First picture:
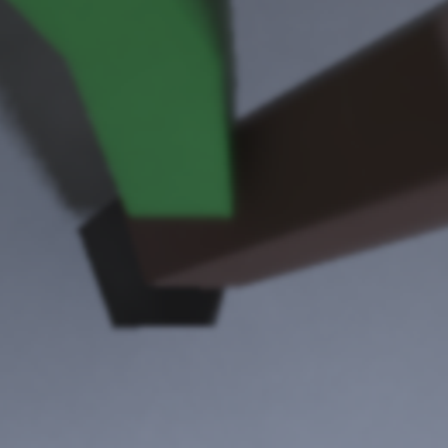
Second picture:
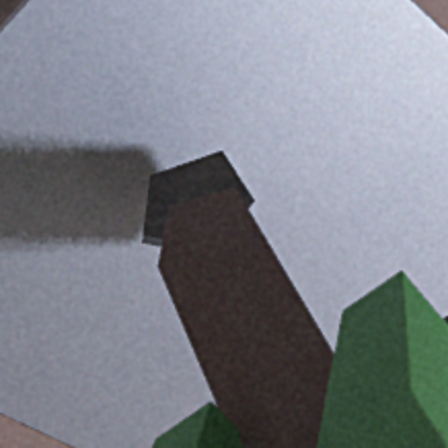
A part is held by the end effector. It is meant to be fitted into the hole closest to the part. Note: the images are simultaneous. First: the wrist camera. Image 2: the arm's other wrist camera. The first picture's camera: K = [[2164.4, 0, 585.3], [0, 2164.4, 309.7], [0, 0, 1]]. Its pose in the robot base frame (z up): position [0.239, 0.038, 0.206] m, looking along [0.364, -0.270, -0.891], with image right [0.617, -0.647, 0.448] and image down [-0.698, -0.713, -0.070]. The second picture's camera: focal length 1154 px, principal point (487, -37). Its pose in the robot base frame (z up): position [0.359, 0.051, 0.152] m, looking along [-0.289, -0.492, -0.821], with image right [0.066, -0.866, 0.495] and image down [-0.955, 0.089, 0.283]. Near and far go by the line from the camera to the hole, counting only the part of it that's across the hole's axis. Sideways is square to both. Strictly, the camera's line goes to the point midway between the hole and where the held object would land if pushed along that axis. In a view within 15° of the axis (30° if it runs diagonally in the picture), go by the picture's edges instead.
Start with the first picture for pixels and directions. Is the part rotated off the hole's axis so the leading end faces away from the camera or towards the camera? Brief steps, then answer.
If it were straight, the part would be seen about 18° from end-on
It's seen about 15° from end-on
Its back end leans 18 - 15 = 3° towards the camera, so its leading end points away from the camera
Final answer: away
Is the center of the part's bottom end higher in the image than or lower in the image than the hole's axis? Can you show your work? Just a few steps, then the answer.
Leading end at (193, 222), hole at (162, 255)
Gap along the axis ≈ 9.5 mm
Pushed straight in, it lands at (161, 234)
Its miss has a component of 20.4 px up in the image
Scale that way ≈ 11.77 px/mm
Offset = 20.4 / 11.77 = 1.7 mm
Final answer: higher
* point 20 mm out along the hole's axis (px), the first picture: (233, 231)
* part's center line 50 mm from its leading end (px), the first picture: (392, 136)
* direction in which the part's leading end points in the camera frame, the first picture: [-0.41, 0.07, 0.91]
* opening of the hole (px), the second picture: (196, 205)
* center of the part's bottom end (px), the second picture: (208, 235)
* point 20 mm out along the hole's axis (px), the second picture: (249, 289)
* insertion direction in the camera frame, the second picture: [-0.50, -0.28, 0.82]
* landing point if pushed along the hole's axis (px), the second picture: (185, 198)
